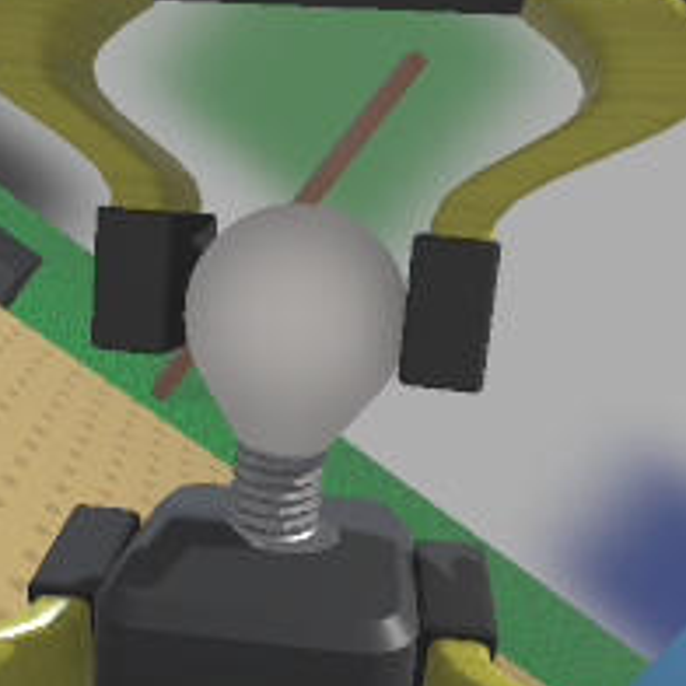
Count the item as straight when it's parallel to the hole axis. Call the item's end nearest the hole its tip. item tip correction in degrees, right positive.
3
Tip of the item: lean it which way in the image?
Right
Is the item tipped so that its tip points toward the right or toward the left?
Its tip points toward the left.
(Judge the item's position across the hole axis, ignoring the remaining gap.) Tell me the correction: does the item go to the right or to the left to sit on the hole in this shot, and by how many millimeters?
To the right, 2 millimeters
